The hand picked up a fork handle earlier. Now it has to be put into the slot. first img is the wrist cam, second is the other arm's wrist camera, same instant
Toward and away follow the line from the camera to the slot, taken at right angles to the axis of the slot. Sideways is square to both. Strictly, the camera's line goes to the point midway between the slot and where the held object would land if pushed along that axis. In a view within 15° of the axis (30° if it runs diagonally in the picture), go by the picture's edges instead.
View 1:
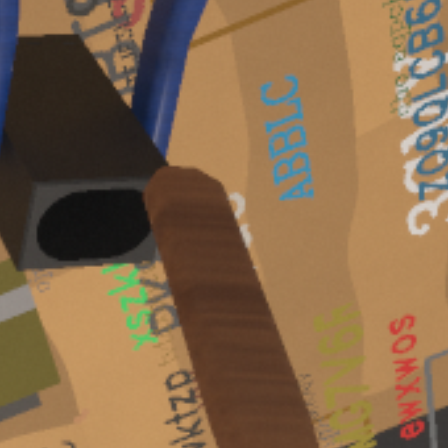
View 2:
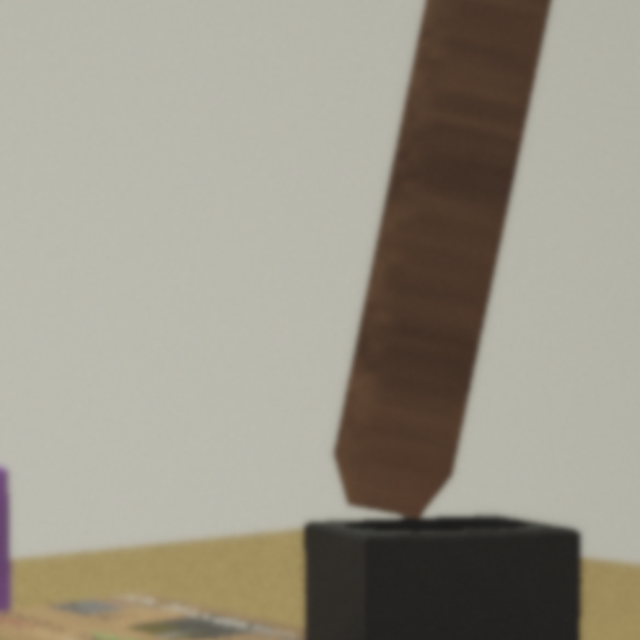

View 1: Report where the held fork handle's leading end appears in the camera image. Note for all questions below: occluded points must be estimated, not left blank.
x=178, y=176
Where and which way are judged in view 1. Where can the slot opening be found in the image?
x=96, y=225
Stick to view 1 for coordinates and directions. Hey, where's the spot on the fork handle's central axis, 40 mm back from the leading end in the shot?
x=247, y=383
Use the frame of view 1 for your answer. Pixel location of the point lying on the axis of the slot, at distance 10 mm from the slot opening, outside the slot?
x=123, y=271
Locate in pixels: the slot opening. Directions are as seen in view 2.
x=435, y=524
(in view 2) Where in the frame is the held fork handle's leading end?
x=382, y=512
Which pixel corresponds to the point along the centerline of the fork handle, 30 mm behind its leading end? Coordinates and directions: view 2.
x=457, y=151
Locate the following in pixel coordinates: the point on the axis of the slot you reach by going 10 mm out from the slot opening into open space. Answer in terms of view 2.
x=435, y=412
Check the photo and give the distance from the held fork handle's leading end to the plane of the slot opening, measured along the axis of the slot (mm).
2.1 mm
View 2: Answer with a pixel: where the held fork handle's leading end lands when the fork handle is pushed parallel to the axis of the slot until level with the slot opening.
x=383, y=537
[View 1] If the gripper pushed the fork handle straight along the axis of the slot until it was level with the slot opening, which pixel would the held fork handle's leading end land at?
x=172, y=167
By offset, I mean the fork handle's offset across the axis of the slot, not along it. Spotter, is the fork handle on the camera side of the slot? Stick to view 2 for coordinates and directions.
Yes
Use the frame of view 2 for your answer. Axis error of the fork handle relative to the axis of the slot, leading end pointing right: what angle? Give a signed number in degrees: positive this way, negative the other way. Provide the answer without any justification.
-11
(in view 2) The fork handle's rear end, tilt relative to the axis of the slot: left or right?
Right
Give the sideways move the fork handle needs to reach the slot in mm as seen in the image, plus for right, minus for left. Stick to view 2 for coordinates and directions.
+4.3 mm
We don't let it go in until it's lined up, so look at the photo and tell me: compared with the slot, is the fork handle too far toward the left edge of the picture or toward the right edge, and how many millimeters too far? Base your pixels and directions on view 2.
Toward the left edge, 4.3 mm
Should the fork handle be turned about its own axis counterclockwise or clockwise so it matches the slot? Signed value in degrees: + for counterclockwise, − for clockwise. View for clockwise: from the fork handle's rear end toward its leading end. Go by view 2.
-1
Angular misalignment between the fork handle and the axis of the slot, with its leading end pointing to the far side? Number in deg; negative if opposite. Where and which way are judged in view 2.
-5
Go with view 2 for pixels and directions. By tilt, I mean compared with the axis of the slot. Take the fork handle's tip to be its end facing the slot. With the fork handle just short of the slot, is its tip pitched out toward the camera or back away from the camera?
Out toward the camera
